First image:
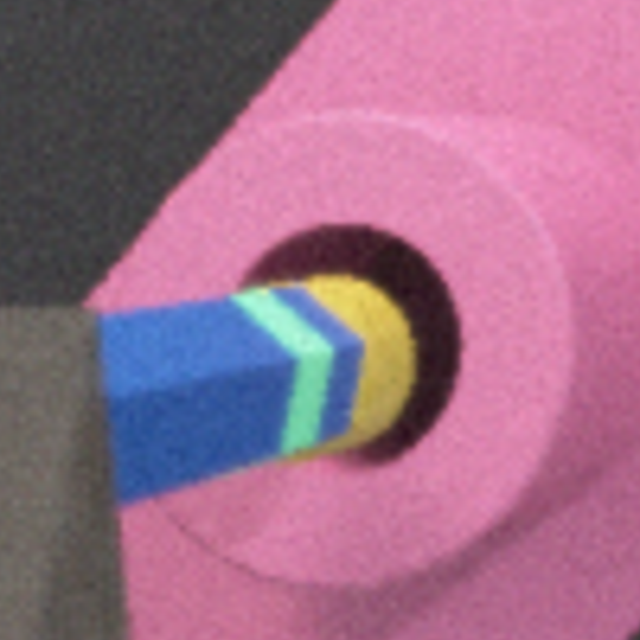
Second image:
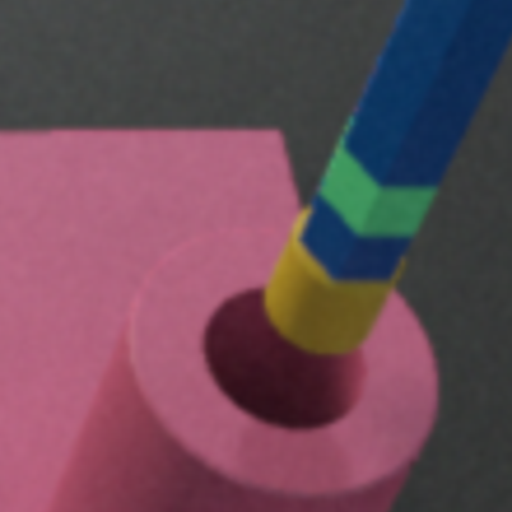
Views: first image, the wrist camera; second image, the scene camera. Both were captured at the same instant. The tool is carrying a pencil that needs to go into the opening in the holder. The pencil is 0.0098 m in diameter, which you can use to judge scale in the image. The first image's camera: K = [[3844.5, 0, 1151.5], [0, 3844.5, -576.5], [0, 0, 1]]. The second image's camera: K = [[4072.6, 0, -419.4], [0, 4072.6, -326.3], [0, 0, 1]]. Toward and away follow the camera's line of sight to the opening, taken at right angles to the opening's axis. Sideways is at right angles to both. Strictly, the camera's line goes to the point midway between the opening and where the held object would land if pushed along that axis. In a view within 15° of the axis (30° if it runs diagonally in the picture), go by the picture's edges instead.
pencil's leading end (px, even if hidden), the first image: (334, 362)
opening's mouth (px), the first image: (339, 349)
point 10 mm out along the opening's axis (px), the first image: (297, 358)
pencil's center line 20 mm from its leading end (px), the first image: (240, 384)
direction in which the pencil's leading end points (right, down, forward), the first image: [0.04, 0.18, 0.98]
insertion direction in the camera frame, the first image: [0.04, 0.18, 0.98]
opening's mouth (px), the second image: (284, 357)
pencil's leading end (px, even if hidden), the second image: (317, 312)
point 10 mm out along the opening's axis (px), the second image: (314, 295)
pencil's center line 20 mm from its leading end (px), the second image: (379, 183)
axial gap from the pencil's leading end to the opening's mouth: 7 mm
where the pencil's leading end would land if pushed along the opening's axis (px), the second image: (297, 352)
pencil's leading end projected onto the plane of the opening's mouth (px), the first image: (361, 356)
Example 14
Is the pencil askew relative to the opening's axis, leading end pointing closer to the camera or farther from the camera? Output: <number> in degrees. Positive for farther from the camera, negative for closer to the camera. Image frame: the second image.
0.3
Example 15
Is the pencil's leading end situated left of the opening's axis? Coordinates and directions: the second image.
no
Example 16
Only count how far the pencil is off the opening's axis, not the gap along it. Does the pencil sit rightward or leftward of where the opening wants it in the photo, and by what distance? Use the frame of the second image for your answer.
Rightward, 1 mm
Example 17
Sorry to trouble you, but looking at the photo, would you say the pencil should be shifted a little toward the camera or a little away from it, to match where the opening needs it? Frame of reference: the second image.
toward
